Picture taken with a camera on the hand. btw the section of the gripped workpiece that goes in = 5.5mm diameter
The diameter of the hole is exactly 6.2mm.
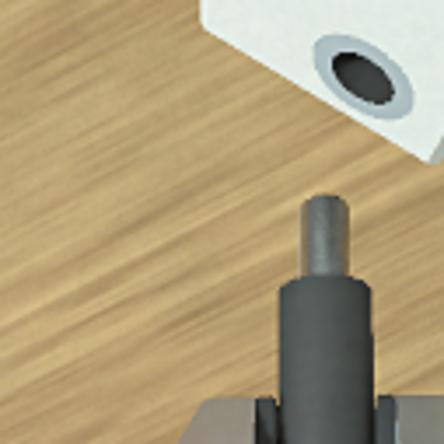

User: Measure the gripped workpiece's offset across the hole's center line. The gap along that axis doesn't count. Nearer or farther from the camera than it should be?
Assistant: farther

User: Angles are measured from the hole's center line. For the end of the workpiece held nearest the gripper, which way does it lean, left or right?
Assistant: right

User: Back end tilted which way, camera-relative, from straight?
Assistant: Toward the camera.
